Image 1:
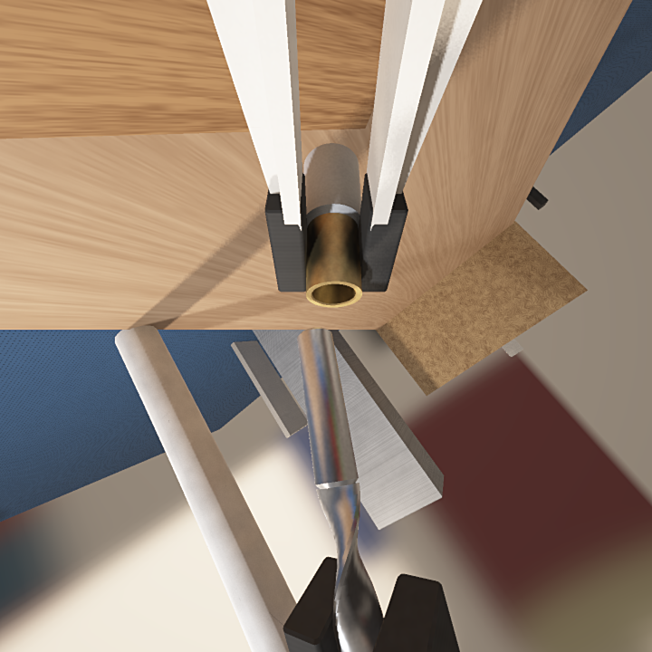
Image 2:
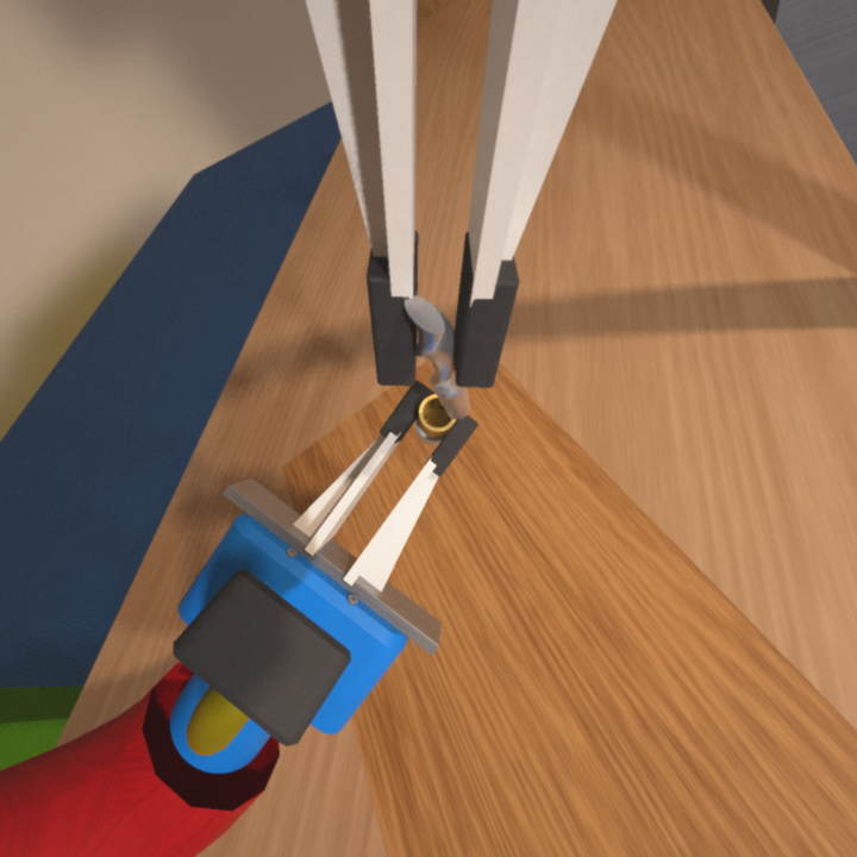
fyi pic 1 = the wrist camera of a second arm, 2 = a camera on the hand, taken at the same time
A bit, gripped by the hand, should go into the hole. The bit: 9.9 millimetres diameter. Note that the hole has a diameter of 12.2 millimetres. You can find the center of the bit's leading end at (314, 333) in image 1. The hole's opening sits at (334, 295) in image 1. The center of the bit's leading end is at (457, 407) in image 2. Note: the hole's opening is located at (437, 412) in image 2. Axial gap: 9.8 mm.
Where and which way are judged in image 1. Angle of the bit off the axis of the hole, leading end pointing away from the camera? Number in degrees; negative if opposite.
5

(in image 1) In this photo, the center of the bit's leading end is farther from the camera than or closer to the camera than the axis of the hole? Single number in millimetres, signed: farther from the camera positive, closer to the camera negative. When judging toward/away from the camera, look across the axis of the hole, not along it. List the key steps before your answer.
Leading end at (314, 333), hole at (334, 295)
Gap along the axis ≈ 9.8 mm
Pushed straight in, it lands at (314, 302)
Its miss has a component of 6.8 px farther from the camera
Scale that way ≈ 1.58 px/mm
Offset = 6.8 / 1.58 = 4.3 mm
Answer: 4.3

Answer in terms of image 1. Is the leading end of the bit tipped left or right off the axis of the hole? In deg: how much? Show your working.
Leading end at (314, 333)
50 mm back along its center line: (347, 549)
If it were straight, that would be at (313, 547)
The difference has a component of 34.0 px right
At about 4.69 px/mm, that's 34.0 / 4.69 = 7.2 mm
Its tail end leans asin(7.2 / 50) = 8° that way, so its leading end points left
Answer: Left, 8°
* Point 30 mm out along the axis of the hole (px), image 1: (336, 405)
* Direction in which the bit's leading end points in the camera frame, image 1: [-0.15, -0.88, 0.45]
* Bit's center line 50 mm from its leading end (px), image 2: (444, 370)
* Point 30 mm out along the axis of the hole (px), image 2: (442, 397)
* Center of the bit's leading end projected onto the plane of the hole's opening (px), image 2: (455, 412)

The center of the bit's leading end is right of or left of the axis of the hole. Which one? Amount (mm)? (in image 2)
Right, 7.1 mm
